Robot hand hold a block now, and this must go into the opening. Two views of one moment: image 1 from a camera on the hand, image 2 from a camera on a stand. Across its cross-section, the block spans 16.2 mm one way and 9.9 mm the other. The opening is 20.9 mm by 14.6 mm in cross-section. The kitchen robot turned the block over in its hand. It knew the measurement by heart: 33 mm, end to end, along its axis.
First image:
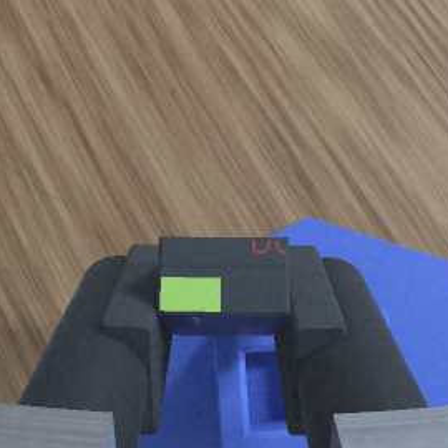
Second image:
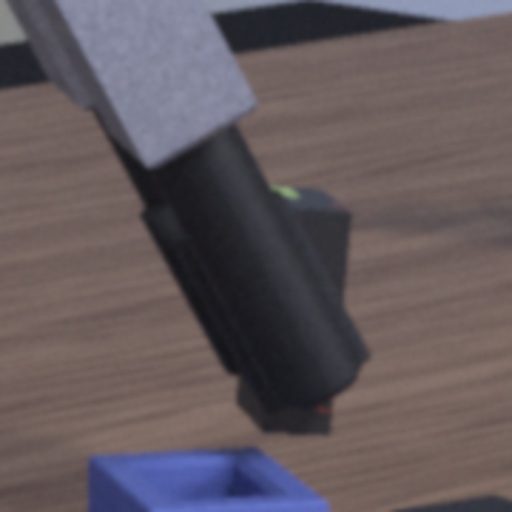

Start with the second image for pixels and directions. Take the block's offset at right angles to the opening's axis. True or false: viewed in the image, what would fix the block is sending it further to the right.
False
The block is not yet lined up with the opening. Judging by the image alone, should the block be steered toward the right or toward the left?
Toward the left
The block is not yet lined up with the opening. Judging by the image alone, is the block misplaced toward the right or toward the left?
Toward the right
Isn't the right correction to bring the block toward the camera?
Yes
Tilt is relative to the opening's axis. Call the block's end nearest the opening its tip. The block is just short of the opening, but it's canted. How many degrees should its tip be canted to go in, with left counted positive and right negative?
-4°
